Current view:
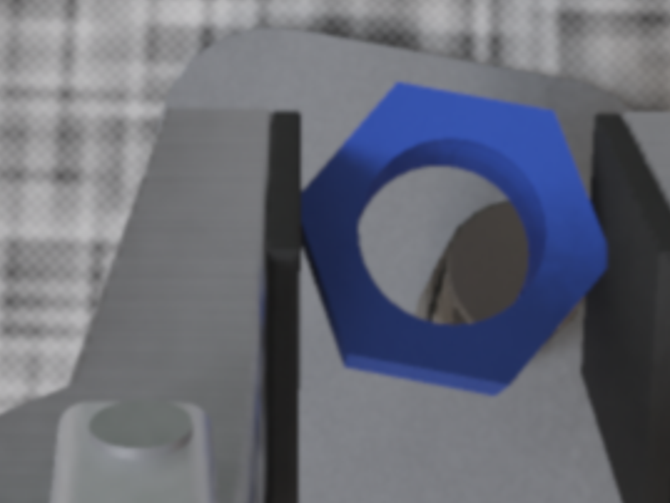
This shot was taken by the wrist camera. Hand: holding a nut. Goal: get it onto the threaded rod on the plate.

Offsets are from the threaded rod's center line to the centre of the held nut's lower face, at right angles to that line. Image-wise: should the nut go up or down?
Up
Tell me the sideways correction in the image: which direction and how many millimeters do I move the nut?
Right, 7.3 mm
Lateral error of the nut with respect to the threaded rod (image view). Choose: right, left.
Left
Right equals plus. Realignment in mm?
7.3 mm
